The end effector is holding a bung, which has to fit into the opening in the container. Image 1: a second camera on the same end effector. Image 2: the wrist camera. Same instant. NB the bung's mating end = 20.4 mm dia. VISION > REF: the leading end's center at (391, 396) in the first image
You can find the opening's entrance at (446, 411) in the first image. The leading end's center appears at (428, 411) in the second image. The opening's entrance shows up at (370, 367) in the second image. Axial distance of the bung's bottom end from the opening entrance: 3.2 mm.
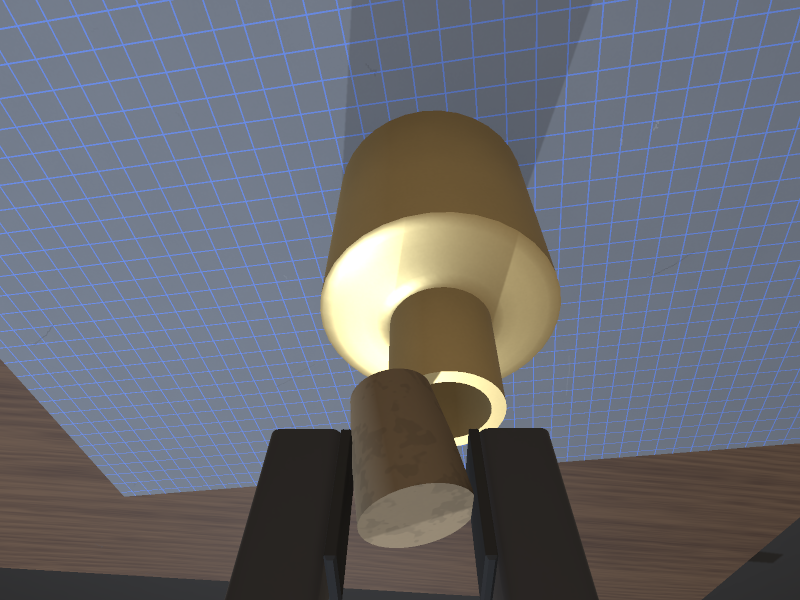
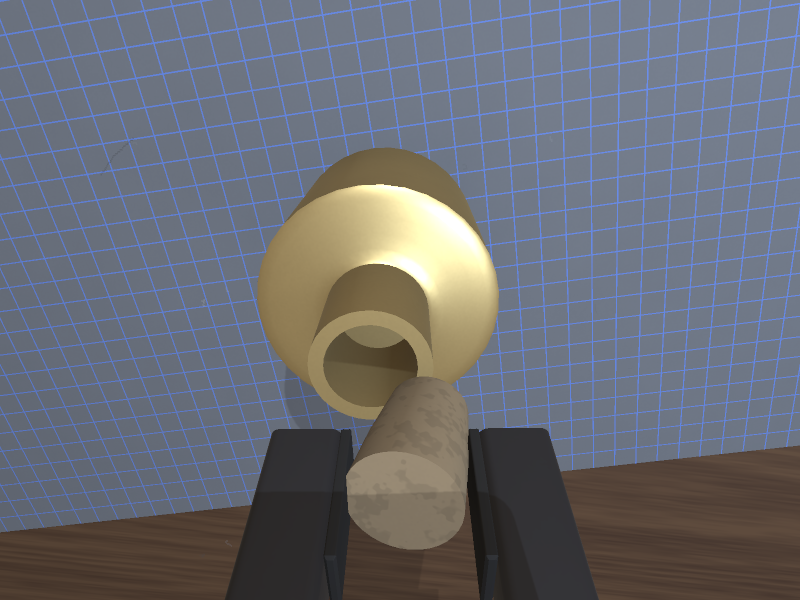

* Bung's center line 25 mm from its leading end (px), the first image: (414, 503)
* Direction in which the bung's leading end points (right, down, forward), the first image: [-0.19, -0.64, 0.75]
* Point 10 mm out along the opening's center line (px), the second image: (367, 393)
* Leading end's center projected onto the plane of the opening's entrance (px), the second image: (427, 402)
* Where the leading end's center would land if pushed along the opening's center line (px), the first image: (391, 385)
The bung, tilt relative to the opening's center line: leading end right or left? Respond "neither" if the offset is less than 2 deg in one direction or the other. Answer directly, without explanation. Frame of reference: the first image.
Left
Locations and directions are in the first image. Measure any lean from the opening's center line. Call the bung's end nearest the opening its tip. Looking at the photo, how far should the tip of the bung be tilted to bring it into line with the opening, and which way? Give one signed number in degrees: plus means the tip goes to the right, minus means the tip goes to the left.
11°
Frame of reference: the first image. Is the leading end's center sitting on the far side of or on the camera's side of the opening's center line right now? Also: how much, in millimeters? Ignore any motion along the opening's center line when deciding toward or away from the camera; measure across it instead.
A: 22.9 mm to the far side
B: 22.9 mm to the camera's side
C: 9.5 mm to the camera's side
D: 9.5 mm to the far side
C
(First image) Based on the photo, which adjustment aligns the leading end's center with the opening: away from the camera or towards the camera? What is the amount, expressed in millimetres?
Away, 9.5 mm
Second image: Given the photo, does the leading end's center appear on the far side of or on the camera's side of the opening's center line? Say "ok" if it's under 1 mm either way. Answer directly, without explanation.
Far side
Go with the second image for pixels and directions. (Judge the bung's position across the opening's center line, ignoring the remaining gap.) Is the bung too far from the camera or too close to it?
Too far from the camera, by 8.8 mm.
